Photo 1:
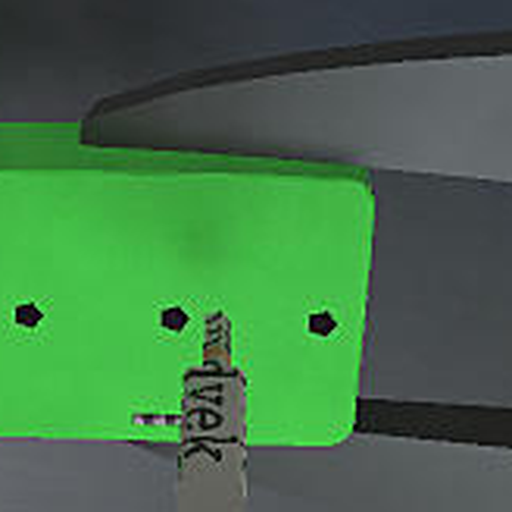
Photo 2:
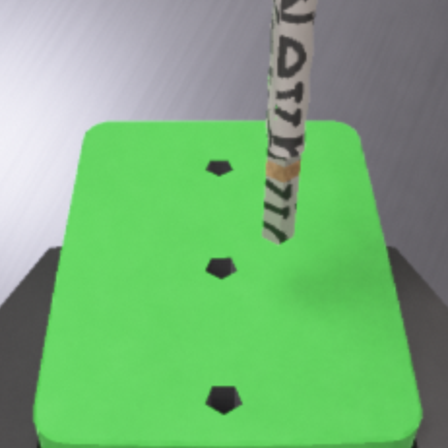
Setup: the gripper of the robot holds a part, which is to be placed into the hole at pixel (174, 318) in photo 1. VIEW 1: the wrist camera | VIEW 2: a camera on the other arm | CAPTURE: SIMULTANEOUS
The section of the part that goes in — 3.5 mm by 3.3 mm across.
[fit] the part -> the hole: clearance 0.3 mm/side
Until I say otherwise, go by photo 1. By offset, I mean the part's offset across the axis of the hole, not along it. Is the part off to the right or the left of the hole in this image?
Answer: The right
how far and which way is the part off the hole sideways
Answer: 5.4 mm right
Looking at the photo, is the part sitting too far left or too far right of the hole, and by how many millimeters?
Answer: Too far right, 5.4 mm
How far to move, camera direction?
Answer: 6.0 mm away from the camera.
